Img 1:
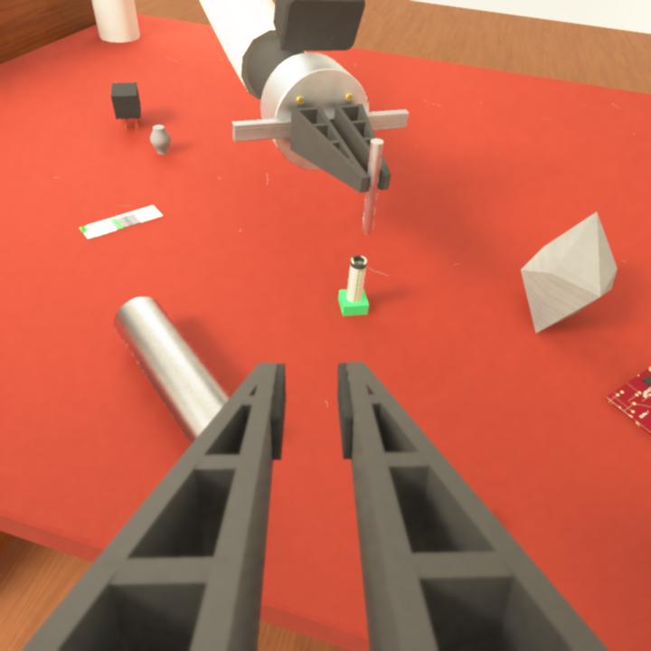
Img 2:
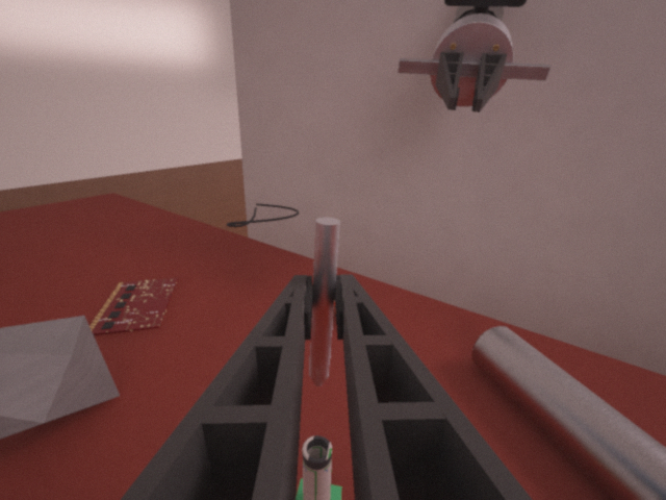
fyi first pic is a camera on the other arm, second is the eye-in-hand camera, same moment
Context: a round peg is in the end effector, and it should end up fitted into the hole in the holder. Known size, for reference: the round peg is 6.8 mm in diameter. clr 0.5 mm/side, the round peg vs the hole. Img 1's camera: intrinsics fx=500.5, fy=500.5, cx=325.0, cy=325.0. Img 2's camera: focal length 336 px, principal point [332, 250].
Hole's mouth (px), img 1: [359, 260]
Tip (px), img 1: [367, 233]
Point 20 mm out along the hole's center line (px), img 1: [362, 234]
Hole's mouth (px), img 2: [317, 448]
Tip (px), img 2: [318, 382]
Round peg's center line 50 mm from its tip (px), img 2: [326, 250]
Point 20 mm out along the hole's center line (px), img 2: [317, 407]
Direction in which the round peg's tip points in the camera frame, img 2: [-0.06, 0.92, 0.39]
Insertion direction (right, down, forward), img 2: [-0.03, 0.92, 0.39]
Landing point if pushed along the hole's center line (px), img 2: [317, 433]
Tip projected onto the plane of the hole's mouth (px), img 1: [362, 265]
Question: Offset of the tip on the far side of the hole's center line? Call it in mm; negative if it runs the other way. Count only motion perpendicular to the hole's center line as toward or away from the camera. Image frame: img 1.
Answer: -5.3
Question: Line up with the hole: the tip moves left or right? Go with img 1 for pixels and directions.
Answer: Left
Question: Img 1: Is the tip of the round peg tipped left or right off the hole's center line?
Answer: Right
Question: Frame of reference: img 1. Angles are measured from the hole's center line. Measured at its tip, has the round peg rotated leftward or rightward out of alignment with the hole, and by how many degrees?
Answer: Rightward, 2°
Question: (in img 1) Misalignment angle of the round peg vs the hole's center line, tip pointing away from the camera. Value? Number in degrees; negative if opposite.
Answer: +1
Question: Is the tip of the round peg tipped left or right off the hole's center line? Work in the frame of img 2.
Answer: Left
